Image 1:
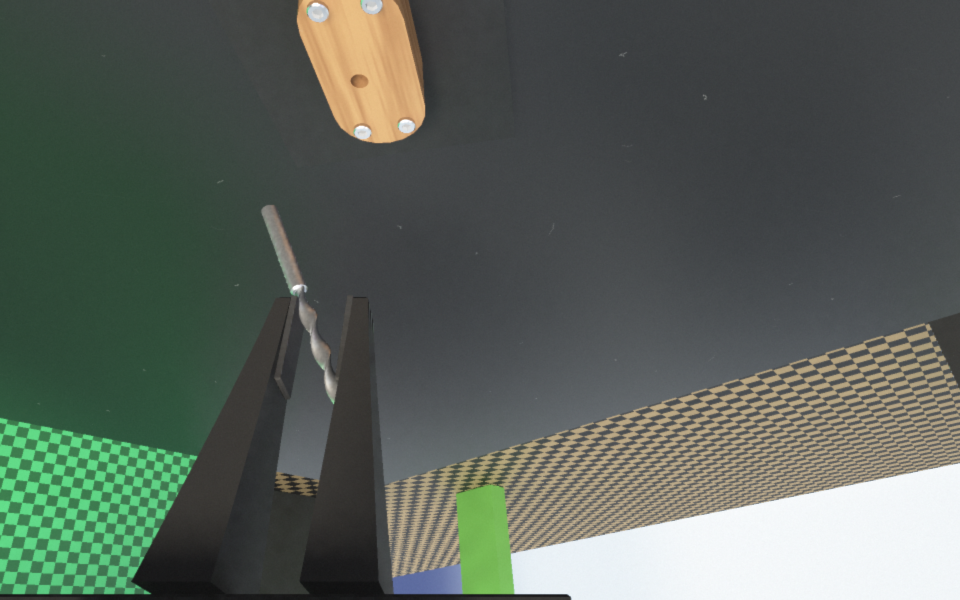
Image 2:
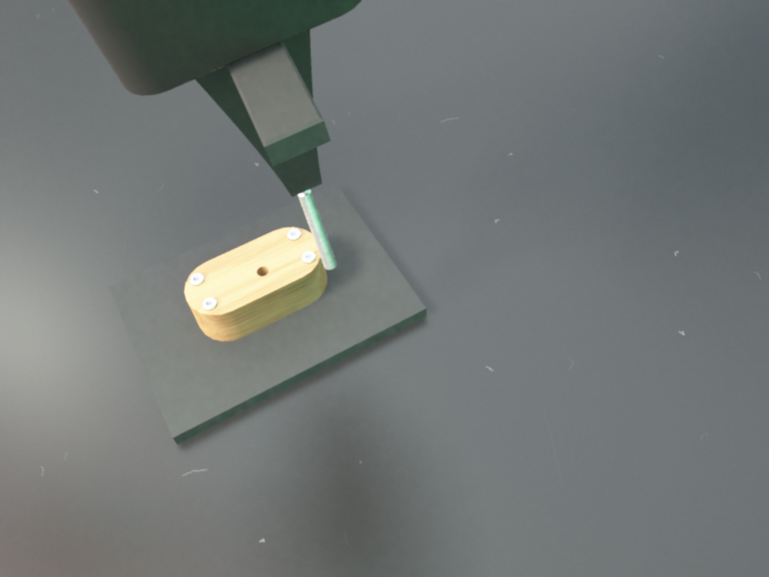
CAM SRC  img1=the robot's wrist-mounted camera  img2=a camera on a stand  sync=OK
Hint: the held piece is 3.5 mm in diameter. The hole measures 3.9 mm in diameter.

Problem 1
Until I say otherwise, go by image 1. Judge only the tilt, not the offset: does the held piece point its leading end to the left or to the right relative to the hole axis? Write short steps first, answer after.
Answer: Leading end at (268, 209)
30 mm back along its center line: (307, 313)
If it were straight, that would be at (258, 328)
The difference has a component of 49.0 px to the right
At about 5.18 px/mm, that's 49.0 / 5.18 = 9.5 mm
Its rear end leans asin(9.5 / 30) = 18° that way, so its leading end points to the left
Answer: left
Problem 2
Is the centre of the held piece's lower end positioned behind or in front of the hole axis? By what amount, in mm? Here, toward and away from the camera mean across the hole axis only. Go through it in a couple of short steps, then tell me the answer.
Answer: Image 1: leading end at (268, 209), hole at (359, 81)
Image 2: leading end at (331, 266), hole at (262, 271)
Let g be the gap along the axis, d the offset away from image 1's camera, and s the offset to the right in image 1
s ≈ -17.9 mm
In image 1 it looks 28.6 mm out along the axis: 0.67 g + 0.74 d + 0.06 s = 28.6
In image 2 it looks 17.9 mm across the axis (right is positive): 0.98 d + 0.19 s = 17.9
Solving: g = 20.3 mm, d = 21.7 mm
Answer: 21.7 mm behind
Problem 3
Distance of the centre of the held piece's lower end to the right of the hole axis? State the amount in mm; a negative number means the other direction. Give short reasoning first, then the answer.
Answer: Leading end at (268, 209), hole at (359, 81)
Gap along the axis ≈ 20.4 mm
Pushed straight in, it lands at (275, 141)
Its miss has a component of 81.1 px to the left
Scale that way ≈ 4.54 px/mm
Offset = 81.1 / 4.54 = 17.9 mm
Answer: -17.9
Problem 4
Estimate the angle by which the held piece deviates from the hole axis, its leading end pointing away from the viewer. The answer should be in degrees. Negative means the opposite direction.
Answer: 8
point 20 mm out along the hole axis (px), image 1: (358, 150)
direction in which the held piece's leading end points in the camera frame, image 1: [-0.42, -0.76, 0.49]
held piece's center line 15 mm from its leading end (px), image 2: (314, 221)
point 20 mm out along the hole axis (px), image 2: (249, 230)
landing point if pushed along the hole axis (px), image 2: (339, 307)
